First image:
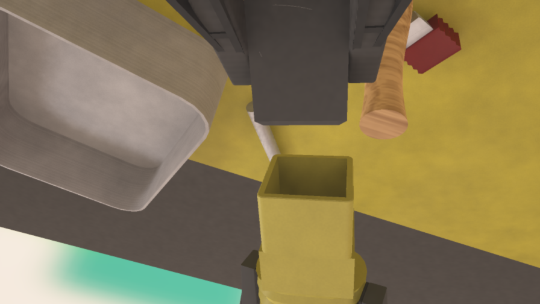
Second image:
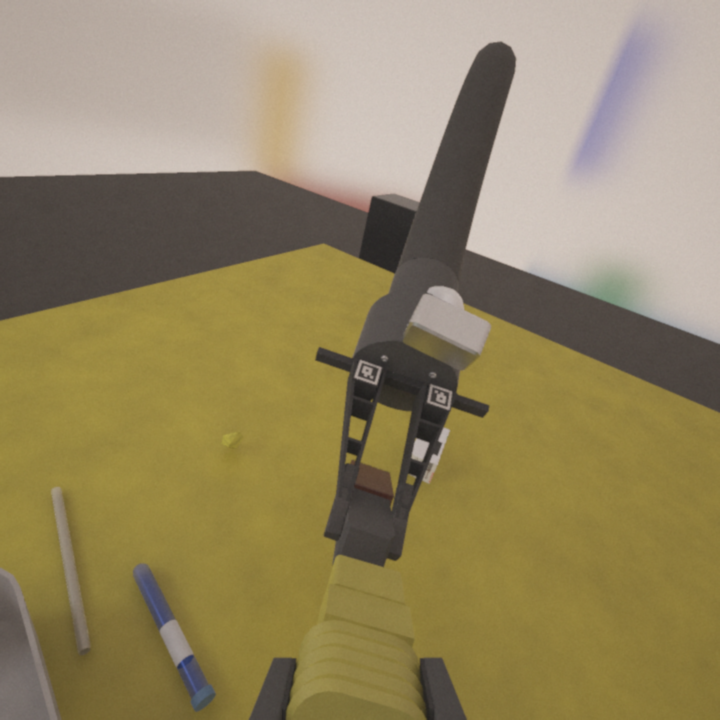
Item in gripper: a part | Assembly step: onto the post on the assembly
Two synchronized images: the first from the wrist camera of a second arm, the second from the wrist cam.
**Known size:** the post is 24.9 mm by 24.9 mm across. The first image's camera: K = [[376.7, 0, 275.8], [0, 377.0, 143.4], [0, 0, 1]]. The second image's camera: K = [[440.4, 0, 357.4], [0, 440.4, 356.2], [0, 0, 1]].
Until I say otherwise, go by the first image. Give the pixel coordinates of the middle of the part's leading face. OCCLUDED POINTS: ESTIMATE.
(308, 174)
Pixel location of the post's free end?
(303, 111)
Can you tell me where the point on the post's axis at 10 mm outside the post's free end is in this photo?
(303, 142)
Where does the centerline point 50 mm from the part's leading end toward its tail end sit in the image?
(310, 283)
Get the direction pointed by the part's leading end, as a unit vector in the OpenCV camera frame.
[-0.06, -0.90, -0.42]
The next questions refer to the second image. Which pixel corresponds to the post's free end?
(363, 552)
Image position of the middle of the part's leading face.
(360, 595)
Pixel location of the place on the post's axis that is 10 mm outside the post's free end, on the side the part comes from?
(363, 562)
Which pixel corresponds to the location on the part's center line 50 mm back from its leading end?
(358, 684)
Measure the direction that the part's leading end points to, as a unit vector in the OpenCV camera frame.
[0.02, -0.05, 1.00]
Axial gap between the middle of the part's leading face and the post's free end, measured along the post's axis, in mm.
25.4 mm
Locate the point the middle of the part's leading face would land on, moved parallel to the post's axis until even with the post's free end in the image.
(360, 565)
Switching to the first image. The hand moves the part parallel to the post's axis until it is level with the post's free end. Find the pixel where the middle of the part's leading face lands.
(306, 104)
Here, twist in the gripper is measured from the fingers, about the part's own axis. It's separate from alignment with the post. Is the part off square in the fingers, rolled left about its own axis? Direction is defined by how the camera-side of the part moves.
No
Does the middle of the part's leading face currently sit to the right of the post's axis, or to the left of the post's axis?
Right
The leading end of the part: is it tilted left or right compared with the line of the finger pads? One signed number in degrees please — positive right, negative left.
1.0
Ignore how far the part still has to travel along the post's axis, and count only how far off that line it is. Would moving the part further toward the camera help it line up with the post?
Yes
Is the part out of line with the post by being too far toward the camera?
No
